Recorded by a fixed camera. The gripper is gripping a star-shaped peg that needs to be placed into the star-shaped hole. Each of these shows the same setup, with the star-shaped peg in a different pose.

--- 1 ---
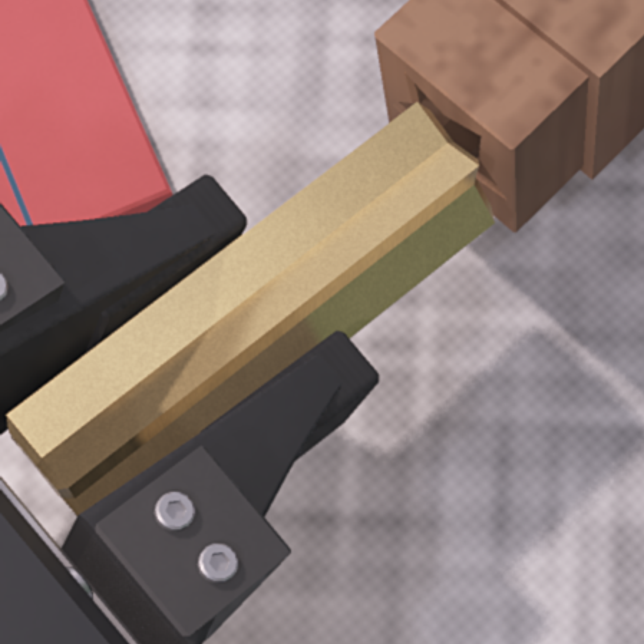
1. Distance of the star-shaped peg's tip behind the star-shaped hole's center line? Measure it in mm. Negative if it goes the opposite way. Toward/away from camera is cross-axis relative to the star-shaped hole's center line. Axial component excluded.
-5.6
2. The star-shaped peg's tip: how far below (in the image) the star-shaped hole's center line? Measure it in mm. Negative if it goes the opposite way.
2.8
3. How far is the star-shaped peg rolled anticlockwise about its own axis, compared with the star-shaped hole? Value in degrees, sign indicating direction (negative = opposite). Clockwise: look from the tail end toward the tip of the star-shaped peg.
-2
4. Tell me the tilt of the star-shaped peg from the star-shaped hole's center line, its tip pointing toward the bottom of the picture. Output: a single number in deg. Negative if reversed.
6
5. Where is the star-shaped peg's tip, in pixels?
(453, 157)
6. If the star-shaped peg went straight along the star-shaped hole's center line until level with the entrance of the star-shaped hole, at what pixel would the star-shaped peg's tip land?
(467, 143)
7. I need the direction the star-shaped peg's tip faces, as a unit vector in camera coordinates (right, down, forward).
[0.74, -0.62, 0.26]

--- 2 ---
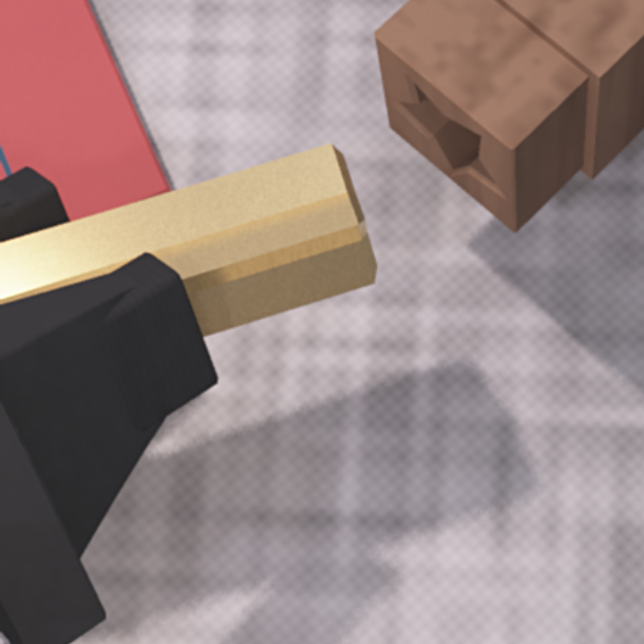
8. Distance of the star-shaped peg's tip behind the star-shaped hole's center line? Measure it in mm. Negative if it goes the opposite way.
-3.4
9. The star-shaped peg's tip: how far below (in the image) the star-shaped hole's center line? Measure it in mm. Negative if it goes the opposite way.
-1.5
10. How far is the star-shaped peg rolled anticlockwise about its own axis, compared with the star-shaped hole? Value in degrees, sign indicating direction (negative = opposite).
-1
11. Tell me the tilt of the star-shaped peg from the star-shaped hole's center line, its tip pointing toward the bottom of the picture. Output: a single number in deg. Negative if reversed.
26
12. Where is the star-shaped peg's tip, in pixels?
(358, 207)
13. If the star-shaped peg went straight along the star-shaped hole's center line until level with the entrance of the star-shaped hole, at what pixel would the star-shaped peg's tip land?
(444, 125)
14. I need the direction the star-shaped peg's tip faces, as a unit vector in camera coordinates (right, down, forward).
[0.95, -0.30, 0.10]

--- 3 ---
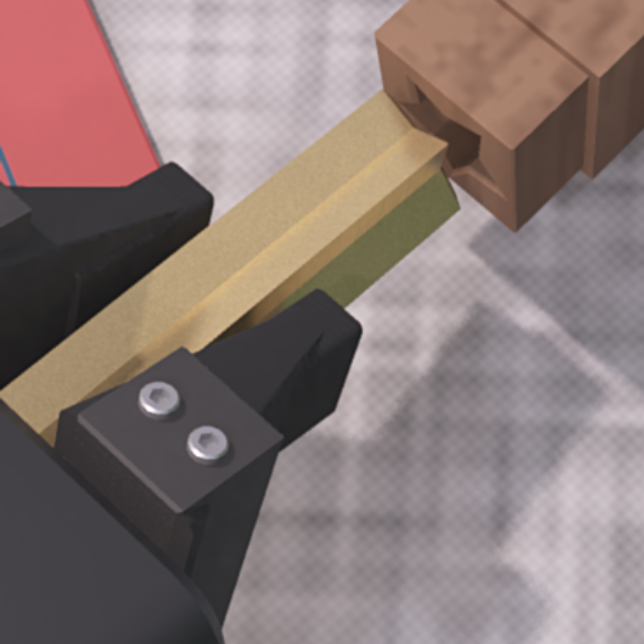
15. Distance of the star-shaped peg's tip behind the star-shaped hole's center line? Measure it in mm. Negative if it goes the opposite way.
0.6
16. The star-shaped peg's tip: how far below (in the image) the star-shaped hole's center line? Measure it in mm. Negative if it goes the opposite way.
-2.0
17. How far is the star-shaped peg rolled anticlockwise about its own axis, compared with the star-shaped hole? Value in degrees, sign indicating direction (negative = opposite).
0
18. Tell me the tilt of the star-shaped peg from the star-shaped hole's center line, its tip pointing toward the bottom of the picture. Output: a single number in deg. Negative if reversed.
4
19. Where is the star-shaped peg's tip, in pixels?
(416, 148)
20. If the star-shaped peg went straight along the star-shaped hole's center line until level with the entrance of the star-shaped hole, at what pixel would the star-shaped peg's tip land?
(436, 128)
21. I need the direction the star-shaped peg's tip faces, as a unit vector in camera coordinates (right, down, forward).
[0.66, -0.62, 0.42]

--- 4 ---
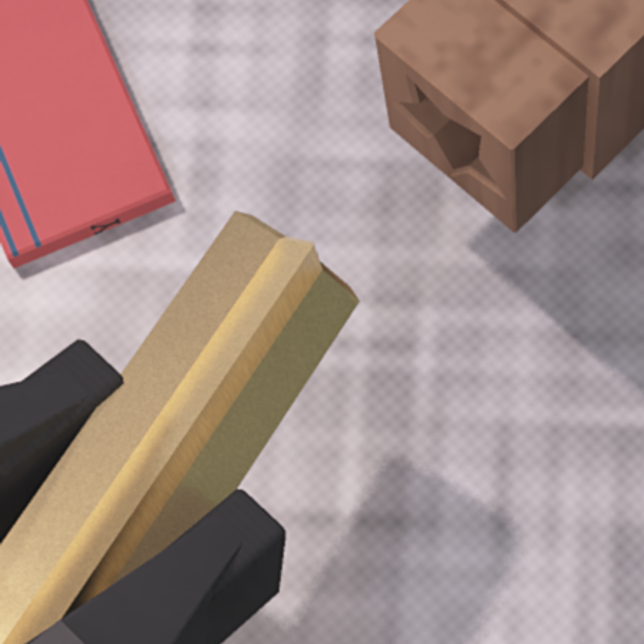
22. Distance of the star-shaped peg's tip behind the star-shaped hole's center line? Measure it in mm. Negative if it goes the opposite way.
-7.5
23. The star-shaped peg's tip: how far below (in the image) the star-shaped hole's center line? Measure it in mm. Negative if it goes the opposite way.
-2.8
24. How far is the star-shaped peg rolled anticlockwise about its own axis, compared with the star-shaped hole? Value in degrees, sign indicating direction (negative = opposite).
11
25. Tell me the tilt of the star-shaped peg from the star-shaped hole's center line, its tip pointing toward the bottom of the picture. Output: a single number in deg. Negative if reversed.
-12
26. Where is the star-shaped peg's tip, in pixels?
(296, 254)
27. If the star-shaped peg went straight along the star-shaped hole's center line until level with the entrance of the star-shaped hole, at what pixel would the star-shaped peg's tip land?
(444, 113)
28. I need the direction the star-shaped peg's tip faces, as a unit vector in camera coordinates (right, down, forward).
[0.49, -0.80, 0.34]
